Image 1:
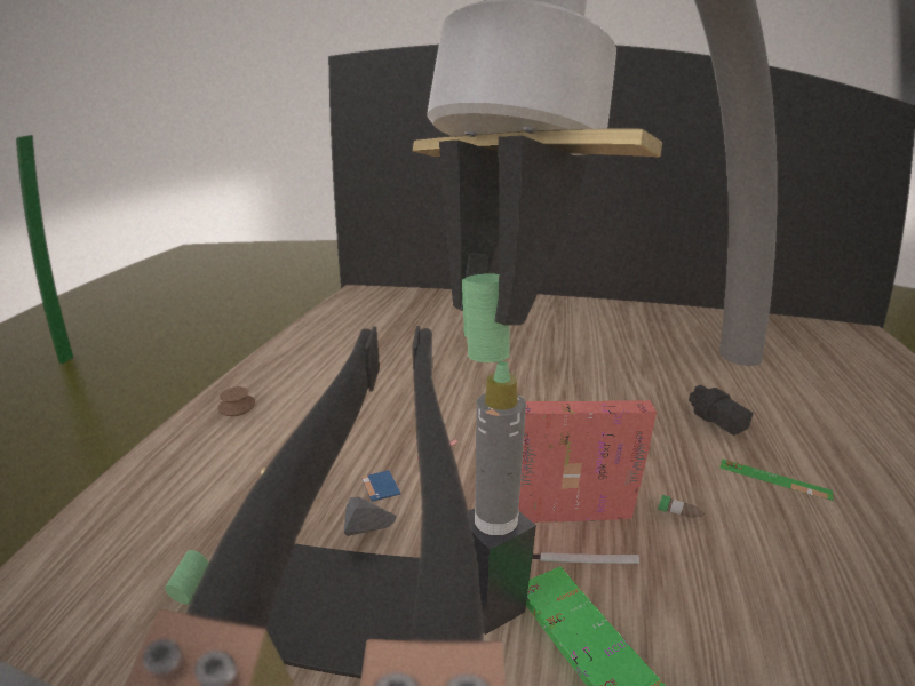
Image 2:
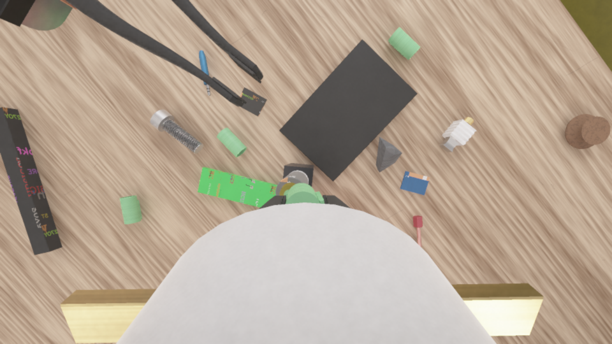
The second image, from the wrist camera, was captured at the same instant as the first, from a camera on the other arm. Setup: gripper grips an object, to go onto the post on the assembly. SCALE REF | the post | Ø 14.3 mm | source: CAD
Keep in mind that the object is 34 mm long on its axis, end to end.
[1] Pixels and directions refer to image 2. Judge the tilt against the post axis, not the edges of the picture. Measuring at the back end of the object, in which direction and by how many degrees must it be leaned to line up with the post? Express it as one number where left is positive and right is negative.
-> +4°

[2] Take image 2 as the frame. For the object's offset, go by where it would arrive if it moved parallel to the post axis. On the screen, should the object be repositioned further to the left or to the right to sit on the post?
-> It should be repositioned further to the left.

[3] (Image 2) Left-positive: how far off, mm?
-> -8.7 mm
